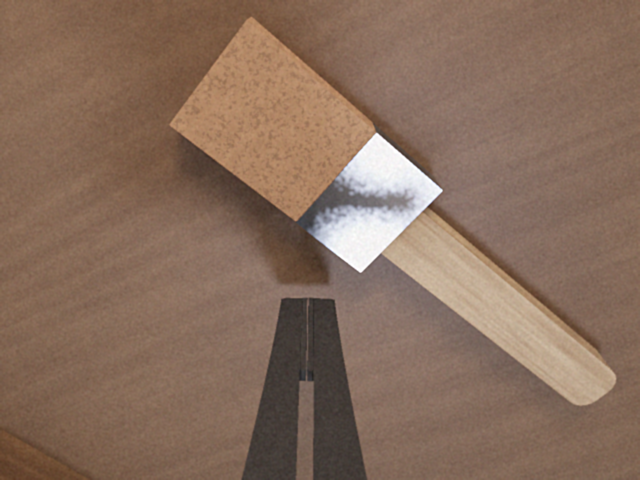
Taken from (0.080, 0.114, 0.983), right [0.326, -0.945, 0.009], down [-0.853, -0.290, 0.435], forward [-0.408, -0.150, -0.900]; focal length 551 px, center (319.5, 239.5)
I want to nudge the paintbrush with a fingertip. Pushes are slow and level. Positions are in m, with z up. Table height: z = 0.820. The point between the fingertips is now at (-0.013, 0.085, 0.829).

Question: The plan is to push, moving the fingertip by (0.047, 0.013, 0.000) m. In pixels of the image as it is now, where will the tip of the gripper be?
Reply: (316, 158)

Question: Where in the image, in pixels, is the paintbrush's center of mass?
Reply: (401, 227)

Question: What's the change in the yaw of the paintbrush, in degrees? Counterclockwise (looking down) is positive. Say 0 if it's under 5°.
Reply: -15

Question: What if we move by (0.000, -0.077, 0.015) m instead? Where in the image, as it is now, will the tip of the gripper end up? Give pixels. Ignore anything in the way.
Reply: (533, 392)
